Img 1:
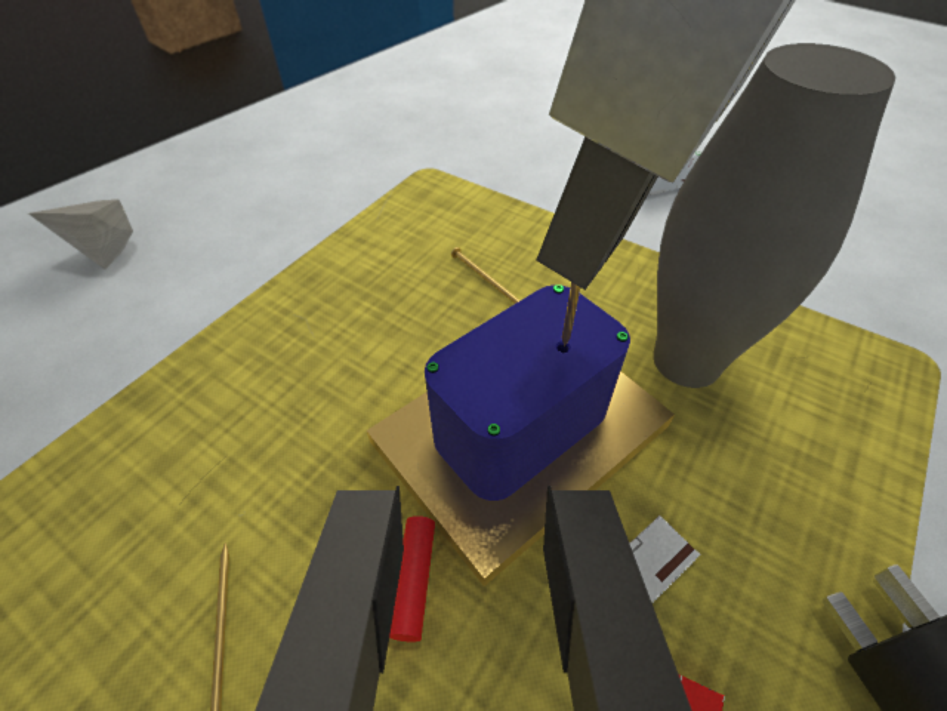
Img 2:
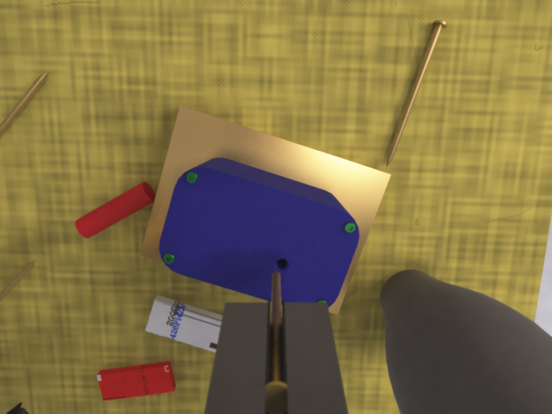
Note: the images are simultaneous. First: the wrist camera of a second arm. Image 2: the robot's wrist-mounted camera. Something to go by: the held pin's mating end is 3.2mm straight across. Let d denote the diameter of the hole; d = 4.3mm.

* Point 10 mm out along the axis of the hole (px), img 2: (282, 274)
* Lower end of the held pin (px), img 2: (276, 271)
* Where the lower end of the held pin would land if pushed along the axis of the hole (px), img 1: (563, 352)
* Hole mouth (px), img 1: (563, 347)
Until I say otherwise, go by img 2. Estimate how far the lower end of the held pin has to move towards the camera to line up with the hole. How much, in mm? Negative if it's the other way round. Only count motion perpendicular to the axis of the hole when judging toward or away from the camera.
1.2
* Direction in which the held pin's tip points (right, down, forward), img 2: [0.00, -0.19, 0.98]
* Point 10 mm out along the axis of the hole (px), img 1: (566, 329)
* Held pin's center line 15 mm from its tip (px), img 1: (569, 317)
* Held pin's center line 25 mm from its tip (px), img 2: (276, 298)
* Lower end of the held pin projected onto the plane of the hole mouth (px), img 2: (276, 267)
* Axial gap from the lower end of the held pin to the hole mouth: 3.8 mm
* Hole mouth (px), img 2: (281, 264)
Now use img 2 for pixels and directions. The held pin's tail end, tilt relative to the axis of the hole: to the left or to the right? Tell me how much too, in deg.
0 degrees
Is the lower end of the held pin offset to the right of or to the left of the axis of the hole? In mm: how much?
2.3 mm left
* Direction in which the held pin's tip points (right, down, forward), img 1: [0.01, 0.64, 0.77]
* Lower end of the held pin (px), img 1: (564, 345)
